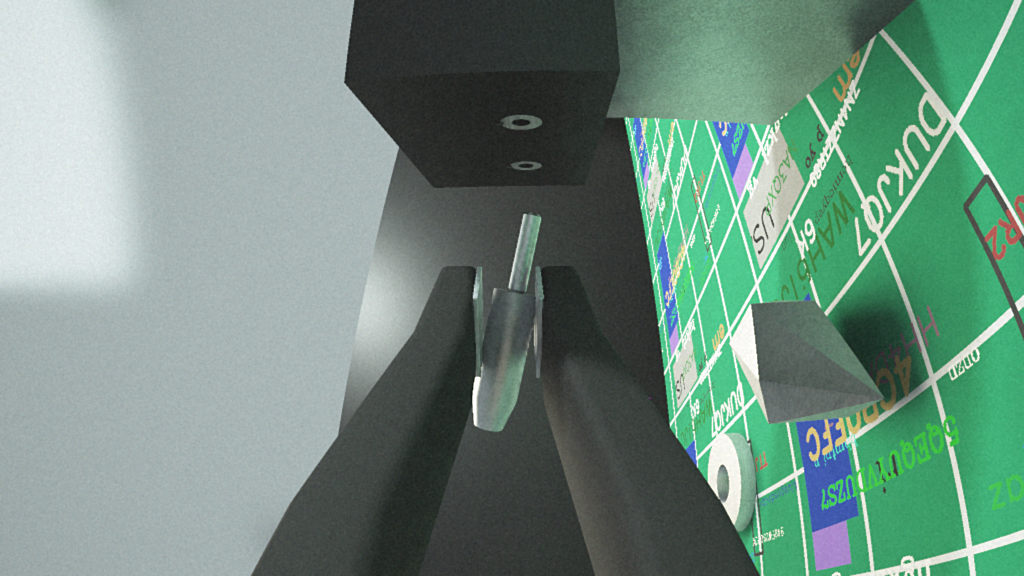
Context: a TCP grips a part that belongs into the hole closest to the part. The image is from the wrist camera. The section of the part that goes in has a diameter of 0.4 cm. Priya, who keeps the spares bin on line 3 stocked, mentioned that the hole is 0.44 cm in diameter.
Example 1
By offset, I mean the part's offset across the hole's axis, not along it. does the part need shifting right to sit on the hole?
no

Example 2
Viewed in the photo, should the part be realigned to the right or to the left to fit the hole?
Left

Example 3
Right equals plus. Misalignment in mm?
2.5 mm

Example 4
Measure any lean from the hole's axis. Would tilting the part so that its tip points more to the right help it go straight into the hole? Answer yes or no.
no

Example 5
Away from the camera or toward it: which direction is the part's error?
Away from the camera.

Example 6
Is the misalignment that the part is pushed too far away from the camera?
Yes

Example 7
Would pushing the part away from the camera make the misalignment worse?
Yes

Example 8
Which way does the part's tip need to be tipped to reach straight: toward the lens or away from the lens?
Away from the lens, by 5°.

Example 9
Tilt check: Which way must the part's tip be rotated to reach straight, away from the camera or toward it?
The tip must be rotated 5° away from the camera.
